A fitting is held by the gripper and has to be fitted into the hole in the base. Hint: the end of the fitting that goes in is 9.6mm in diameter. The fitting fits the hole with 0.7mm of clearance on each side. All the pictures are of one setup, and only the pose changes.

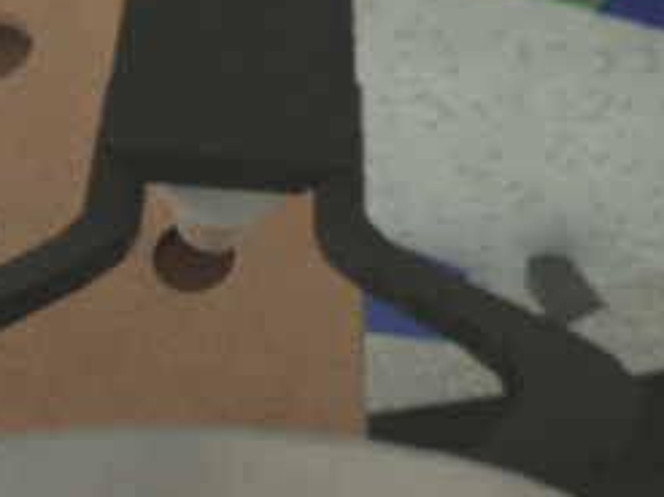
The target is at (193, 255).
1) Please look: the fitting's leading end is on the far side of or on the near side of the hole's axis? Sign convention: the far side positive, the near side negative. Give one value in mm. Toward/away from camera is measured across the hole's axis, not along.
-1.9
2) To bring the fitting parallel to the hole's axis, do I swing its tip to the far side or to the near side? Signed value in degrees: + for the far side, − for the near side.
-4
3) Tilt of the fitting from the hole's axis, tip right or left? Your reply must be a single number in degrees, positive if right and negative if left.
-7
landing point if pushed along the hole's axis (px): (219, 263)
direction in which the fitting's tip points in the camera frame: [-0.15, 0.64, 0.75]

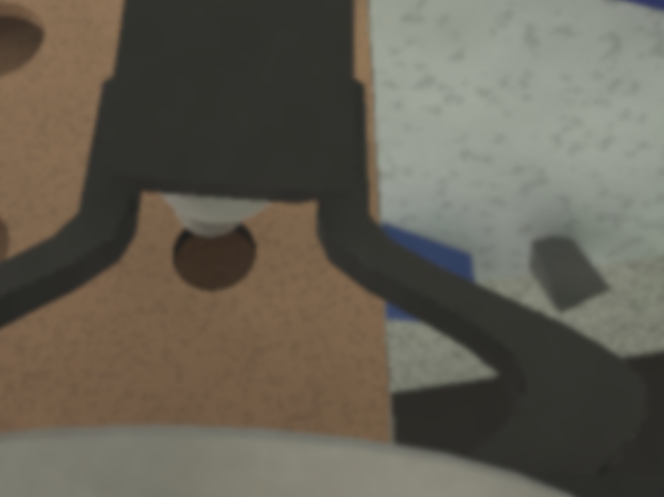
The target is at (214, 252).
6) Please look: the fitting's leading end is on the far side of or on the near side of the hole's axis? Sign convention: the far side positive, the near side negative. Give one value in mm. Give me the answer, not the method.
2.7
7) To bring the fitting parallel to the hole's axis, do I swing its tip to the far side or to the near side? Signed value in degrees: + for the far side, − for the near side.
-10
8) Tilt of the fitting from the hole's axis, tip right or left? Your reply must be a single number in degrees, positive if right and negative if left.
-7
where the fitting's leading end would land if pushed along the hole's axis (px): (214, 233)
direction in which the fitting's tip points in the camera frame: [-0.17, 0.54, 0.83]

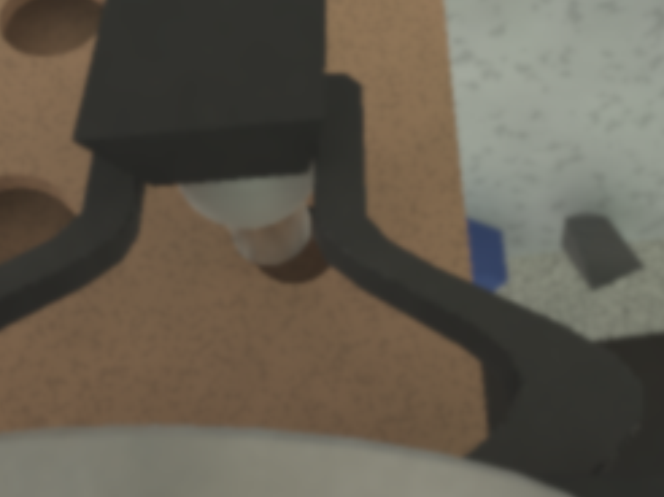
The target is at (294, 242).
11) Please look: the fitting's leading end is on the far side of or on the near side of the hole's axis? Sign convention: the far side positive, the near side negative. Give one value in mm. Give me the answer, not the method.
0.2
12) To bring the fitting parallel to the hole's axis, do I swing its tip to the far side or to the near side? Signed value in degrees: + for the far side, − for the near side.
7
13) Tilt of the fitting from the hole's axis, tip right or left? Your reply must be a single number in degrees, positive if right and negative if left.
9
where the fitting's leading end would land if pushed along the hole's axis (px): (273, 241)
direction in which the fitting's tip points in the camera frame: [0.14, 0.72, 0.68]

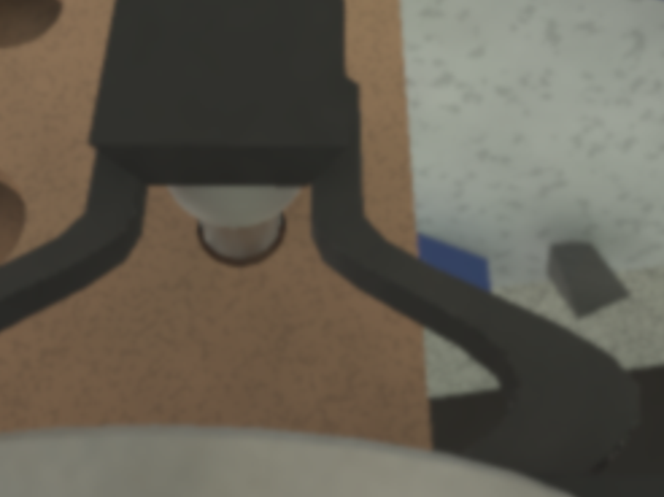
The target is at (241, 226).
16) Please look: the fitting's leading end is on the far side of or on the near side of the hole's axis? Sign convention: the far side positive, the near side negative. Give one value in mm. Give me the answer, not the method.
0.0
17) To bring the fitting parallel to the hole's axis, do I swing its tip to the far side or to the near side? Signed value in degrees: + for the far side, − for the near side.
0
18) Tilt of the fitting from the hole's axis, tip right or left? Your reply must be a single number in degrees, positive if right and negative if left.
0
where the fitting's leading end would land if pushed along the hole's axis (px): (241, 226)
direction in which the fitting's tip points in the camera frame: [-0.02, 0.68, 0.74]

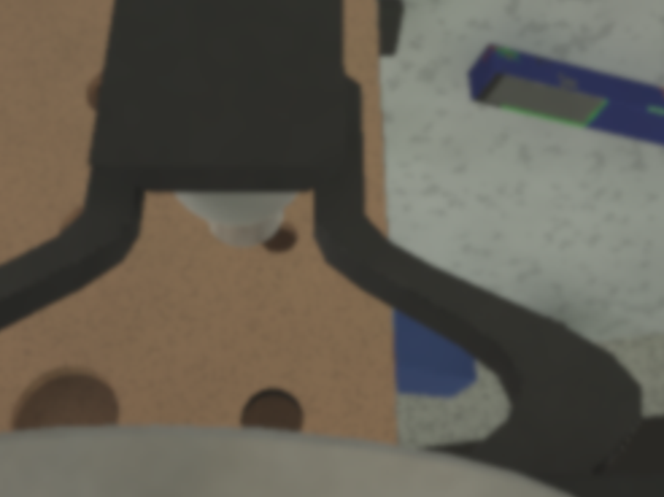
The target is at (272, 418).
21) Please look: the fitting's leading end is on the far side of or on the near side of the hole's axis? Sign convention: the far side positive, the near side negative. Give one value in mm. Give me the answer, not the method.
-0.4
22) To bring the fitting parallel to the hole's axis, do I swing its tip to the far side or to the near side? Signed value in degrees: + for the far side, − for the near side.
-5
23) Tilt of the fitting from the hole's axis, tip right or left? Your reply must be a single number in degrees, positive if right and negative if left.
1
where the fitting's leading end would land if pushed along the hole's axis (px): (259, 422)
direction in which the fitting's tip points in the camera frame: [-0.01, 0.61, 0.79]

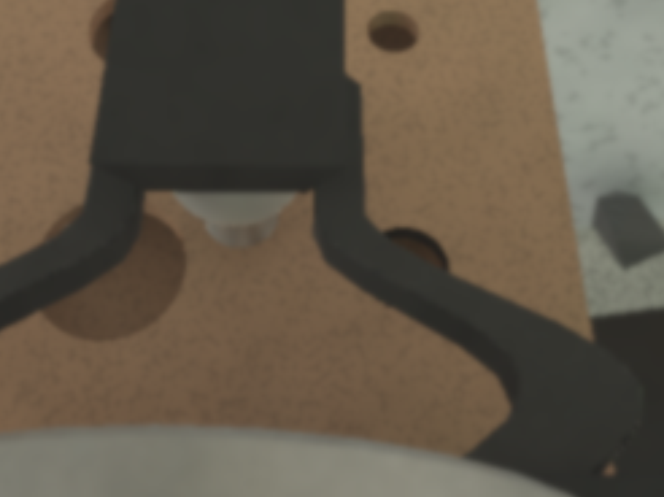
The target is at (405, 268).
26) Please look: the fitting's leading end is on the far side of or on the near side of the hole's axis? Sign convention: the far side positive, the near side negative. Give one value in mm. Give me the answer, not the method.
5.5
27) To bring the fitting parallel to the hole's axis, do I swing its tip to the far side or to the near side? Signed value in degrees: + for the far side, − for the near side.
0
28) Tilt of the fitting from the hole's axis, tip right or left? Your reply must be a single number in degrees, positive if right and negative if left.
0
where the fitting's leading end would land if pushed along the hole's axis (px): (242, 217)
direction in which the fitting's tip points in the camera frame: [-0.03, 0.61, 0.79]

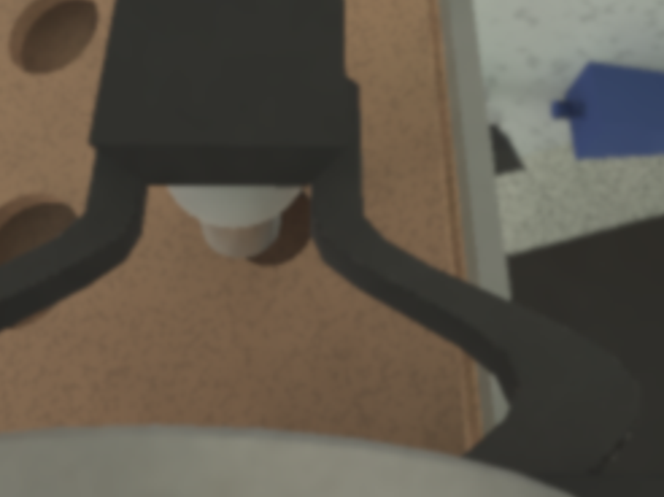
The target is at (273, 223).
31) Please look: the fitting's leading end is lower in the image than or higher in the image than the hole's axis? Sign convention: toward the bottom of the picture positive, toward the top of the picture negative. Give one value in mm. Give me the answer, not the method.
1.0
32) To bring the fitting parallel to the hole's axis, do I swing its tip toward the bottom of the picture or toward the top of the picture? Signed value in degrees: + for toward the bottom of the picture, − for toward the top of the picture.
-10
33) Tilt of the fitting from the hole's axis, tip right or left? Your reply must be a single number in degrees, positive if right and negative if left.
-18
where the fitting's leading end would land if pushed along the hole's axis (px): (251, 233)
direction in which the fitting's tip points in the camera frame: [-0.02, 0.68, 0.74]

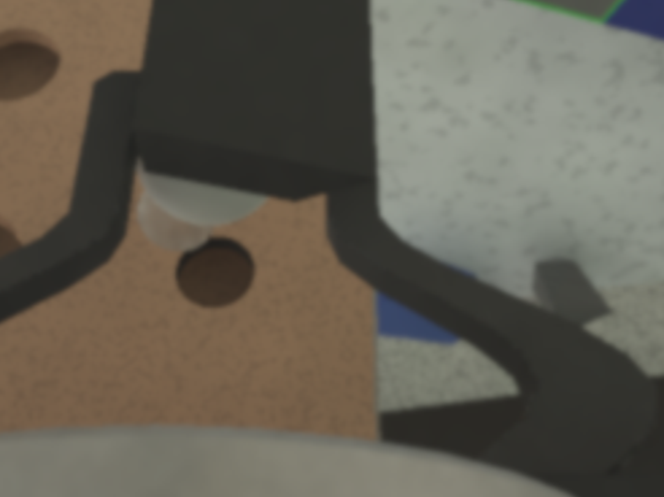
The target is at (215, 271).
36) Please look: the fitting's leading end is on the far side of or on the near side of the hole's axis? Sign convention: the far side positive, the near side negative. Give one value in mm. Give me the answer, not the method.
-2.0
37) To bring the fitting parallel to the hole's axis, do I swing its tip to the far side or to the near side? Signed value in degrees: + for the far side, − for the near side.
-5
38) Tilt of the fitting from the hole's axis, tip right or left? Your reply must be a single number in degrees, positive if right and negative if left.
-19
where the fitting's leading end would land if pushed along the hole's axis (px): (187, 289)
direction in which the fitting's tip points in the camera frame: [-0.36, 0.62, 0.70]
